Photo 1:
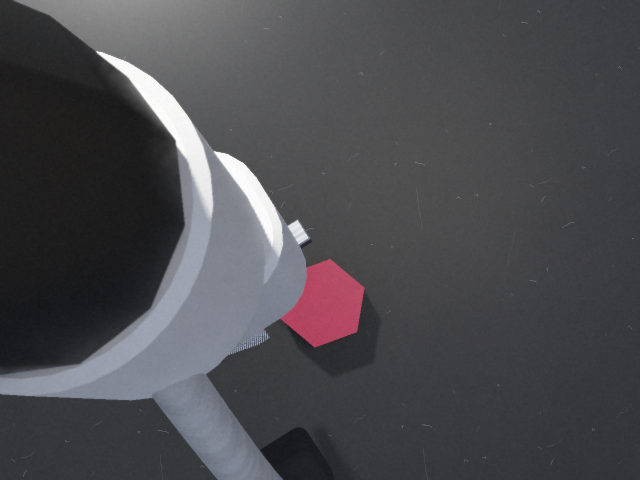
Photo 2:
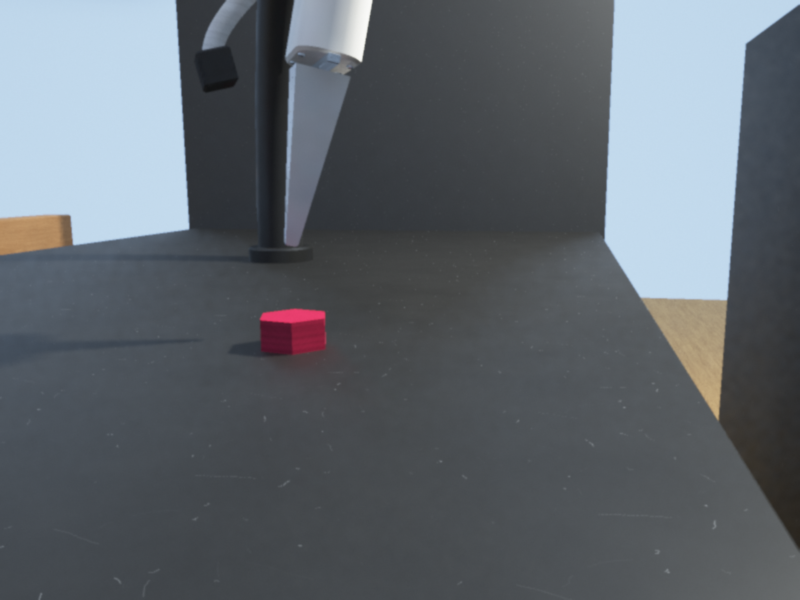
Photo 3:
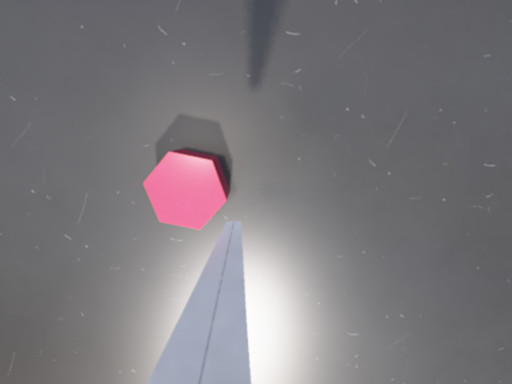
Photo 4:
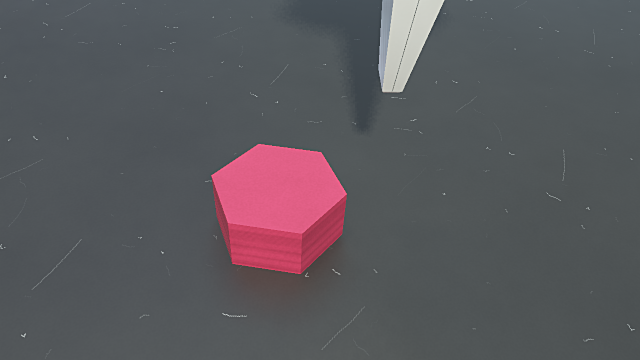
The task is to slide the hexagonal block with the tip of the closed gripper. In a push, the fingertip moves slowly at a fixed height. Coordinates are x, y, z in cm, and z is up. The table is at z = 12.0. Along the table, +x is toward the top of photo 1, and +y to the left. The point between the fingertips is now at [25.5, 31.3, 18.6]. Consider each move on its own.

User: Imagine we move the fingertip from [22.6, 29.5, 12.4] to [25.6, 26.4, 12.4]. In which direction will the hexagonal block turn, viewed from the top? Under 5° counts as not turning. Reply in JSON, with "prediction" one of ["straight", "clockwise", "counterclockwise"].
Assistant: {"prediction": "counterclockwise"}

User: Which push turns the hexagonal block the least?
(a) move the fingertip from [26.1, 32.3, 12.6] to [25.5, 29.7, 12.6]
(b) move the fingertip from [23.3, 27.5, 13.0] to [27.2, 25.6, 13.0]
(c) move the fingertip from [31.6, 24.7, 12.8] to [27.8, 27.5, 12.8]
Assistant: (c)

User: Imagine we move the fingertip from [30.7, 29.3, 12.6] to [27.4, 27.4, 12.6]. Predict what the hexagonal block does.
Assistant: It slides, and turns clockwise by about 25° (seen from above).

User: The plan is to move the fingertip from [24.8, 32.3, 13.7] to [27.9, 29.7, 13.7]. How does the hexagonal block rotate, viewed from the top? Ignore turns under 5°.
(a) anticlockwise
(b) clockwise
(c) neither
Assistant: b

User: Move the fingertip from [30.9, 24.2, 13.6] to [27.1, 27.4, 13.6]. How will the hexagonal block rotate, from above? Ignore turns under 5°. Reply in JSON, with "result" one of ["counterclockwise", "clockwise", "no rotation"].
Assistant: {"result": "clockwise"}

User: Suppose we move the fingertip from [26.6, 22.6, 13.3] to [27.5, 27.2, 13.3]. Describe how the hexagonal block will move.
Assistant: It slides, and turns counterclockwise by about 25° (seen from above).

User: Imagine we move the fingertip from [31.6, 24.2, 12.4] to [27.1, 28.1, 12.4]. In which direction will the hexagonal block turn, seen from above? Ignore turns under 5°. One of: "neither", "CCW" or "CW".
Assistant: neither

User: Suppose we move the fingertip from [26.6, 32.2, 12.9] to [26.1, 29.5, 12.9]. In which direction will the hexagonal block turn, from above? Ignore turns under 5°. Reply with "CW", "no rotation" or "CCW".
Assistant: CCW

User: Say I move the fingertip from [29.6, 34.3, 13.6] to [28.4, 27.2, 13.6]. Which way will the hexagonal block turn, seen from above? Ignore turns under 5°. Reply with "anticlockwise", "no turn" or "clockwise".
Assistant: clockwise

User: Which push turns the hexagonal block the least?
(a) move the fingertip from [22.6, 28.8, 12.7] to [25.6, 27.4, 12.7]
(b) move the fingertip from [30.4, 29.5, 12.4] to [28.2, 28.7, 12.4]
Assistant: (b)
